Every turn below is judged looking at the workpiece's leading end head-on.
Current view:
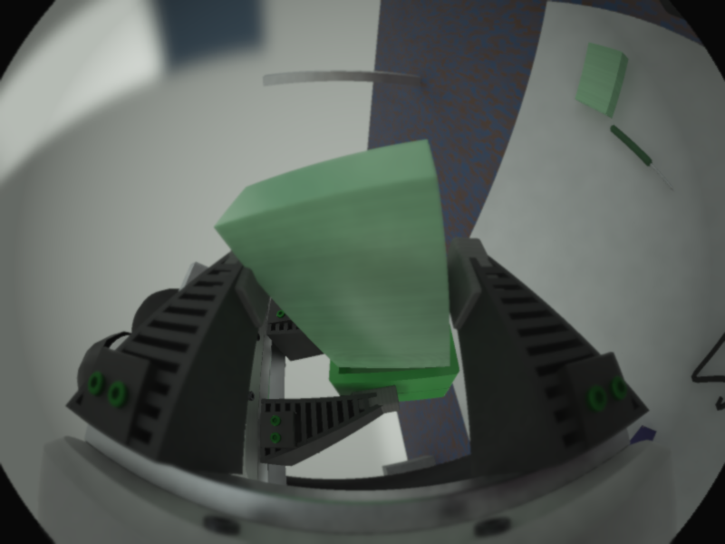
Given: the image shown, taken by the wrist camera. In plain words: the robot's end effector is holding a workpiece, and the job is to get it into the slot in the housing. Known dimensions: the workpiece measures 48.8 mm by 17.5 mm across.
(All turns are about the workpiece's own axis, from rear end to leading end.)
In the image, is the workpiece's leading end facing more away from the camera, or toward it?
away
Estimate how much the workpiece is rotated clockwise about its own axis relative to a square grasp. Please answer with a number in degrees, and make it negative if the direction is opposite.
-8
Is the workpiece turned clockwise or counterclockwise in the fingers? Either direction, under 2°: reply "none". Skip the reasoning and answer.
counterclockwise
